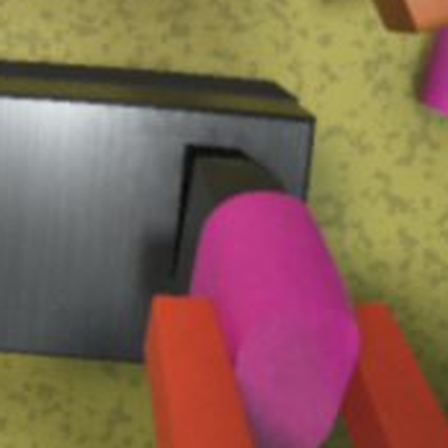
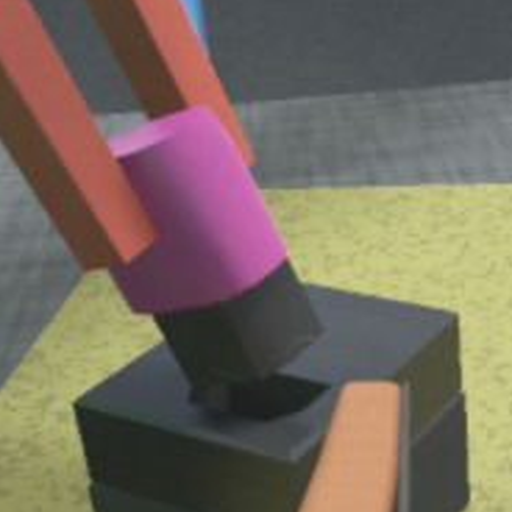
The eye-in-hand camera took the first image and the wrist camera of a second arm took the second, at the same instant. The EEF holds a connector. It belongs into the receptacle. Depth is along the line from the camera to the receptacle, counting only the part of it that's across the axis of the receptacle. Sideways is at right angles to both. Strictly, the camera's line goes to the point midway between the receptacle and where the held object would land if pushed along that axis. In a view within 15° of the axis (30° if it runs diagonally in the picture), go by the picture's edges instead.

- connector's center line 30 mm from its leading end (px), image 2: [159, 192]

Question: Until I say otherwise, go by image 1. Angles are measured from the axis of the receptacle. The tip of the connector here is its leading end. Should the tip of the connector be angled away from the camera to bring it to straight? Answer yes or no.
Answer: yes

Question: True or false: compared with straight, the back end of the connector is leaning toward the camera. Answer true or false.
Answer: false
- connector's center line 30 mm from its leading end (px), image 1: [273, 347]
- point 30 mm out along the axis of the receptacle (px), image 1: [250, 271]
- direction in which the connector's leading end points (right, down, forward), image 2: [0.39, 0.81, 0.45]
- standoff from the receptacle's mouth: 6.0 mm

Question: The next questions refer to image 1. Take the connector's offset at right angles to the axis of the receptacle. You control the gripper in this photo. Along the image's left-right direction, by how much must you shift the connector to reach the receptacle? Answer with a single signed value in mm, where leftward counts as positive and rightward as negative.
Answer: +0.6 mm

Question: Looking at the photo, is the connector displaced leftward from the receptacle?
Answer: No
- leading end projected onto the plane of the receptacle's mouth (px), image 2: [255, 393]
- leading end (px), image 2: [251, 360]
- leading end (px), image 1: [228, 219]

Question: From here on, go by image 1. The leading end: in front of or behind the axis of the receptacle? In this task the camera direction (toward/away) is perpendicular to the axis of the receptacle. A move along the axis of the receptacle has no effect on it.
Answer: in front

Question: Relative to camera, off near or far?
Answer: Near
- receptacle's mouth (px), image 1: [222, 215]
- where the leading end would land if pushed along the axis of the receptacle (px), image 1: [223, 210]
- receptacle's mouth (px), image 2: [251, 391]
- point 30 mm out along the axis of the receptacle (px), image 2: [226, 217]

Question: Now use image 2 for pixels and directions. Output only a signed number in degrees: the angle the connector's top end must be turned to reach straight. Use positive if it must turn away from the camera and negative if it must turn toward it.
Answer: -7

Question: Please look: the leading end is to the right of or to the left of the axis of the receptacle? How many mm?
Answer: right, 0.6 mm

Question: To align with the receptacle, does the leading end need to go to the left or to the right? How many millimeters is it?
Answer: left, 0.6 mm
